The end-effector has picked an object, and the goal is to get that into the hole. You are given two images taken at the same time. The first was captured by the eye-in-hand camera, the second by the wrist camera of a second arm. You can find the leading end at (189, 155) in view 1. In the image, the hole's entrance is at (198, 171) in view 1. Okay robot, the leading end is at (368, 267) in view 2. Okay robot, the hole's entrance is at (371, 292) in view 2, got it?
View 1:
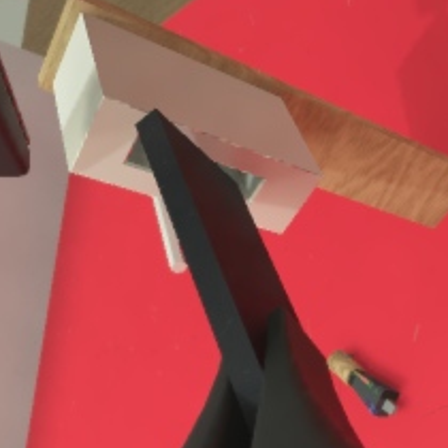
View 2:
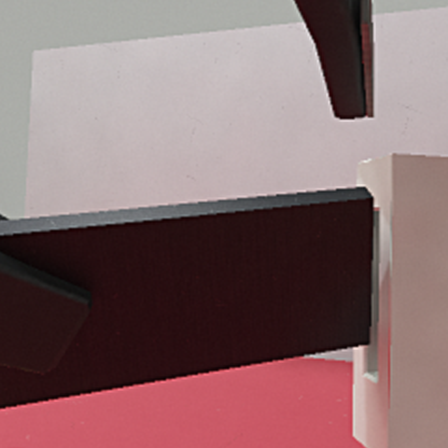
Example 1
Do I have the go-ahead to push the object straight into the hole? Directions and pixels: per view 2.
Not yet. Tilt the object's tail end 7° toward the top of the picture and 5° toward the viewer, pivoting on its leading end. Twist it 24° anticlockwise, as seen from its tail end. Move the object 5.2 mm toward the bottom of the picture and 5.3 mm away from the viewer. Then slide it straight in.
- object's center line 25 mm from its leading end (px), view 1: (222, 234)
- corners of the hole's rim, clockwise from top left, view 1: (139, 137), (263, 180), (249, 201), (126, 162)
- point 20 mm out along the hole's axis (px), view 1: (217, 225)
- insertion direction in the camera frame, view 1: [-0.28, -0.76, 0.59]
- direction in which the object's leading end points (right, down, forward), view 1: [-0.33, -0.82, 0.47]
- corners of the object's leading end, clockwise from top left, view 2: (365, 186), (374, 197), (370, 344), (362, 328)
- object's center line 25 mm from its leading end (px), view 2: (244, 284)
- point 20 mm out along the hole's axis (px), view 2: (278, 295)
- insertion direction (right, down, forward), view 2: [0.92, 0.04, 0.39]
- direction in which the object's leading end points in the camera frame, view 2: [0.94, -0.09, 0.32]
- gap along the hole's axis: 2.6 mm
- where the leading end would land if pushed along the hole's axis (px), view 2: (380, 267)
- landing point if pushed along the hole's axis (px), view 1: (187, 148)

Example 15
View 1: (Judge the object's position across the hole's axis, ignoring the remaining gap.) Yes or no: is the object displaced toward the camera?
Yes

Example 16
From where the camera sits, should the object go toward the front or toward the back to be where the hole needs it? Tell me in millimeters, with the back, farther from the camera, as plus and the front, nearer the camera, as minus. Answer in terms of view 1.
+7.4 mm
